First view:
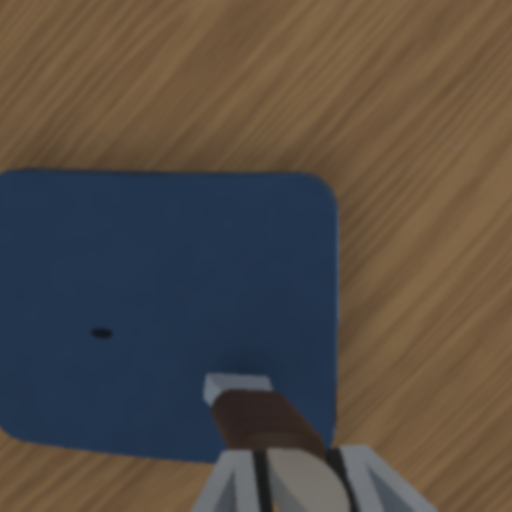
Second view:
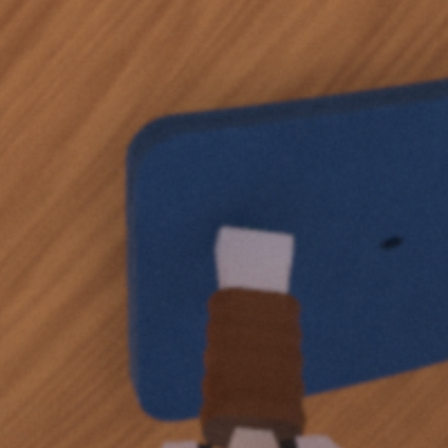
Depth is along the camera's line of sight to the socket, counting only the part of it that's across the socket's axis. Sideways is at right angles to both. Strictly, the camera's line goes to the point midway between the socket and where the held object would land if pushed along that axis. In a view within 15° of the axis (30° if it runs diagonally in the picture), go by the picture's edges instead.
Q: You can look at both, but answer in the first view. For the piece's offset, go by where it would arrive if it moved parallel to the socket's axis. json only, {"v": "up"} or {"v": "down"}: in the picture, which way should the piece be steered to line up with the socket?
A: {"v": "up"}
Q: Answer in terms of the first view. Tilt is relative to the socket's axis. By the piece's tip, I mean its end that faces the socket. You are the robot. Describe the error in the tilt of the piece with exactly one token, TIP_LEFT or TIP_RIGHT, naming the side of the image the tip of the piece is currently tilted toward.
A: TIP_LEFT
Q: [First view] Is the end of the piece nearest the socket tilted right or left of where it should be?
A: left
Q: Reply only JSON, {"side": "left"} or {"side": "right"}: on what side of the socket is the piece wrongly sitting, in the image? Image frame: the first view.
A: {"side": "right"}
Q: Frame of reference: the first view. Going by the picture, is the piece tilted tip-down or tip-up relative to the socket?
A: tip-down
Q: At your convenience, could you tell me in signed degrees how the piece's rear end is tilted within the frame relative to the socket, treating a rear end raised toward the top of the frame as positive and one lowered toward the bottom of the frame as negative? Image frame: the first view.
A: +5.8°
